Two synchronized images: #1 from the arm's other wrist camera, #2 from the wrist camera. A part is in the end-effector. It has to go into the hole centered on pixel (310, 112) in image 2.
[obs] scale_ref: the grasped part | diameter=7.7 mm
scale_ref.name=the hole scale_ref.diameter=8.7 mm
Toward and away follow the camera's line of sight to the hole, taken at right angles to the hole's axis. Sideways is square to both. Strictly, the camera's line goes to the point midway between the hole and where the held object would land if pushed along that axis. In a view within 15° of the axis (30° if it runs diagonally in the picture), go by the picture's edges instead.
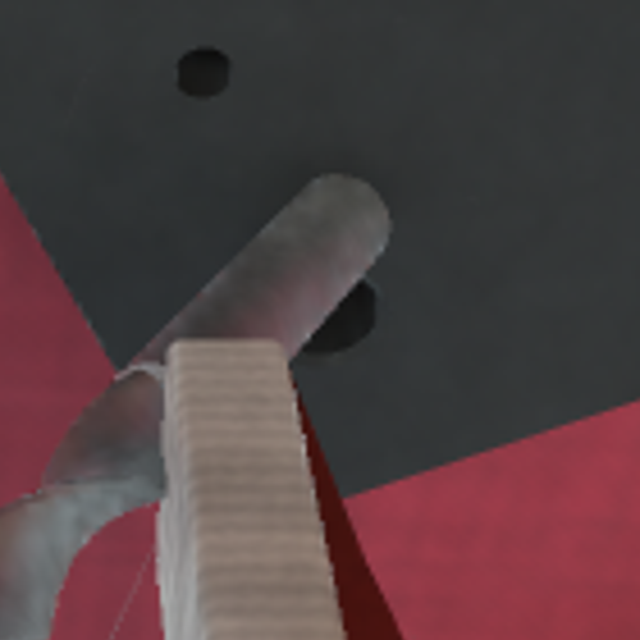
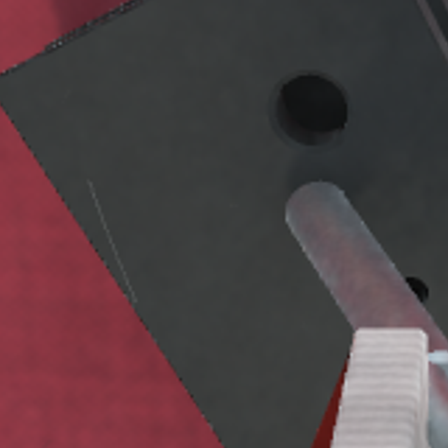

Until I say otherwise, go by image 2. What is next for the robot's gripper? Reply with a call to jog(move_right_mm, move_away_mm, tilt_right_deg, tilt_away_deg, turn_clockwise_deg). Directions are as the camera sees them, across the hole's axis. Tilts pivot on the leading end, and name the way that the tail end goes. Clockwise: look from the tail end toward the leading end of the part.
jog(-5.5, -9.7, -29, 2, 0)
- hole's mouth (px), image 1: [325, 319]
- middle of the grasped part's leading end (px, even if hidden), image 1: [344, 218]
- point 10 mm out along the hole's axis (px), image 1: [340, 401]
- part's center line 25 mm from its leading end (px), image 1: [228, 344]
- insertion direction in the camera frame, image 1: [0.00, -0.66, 0.75]
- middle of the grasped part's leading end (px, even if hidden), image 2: [313, 206]
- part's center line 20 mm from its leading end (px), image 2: [371, 293]
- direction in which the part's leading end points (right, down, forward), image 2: [-0.44, -0.57, 0.70]
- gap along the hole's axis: 1.7 mm
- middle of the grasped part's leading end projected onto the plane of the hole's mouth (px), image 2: [315, 202]
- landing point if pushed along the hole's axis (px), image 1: [341, 206]
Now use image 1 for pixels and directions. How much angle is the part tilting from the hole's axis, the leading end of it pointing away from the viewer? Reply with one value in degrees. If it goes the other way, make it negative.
+20
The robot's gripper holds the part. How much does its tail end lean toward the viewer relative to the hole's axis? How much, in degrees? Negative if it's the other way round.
+20
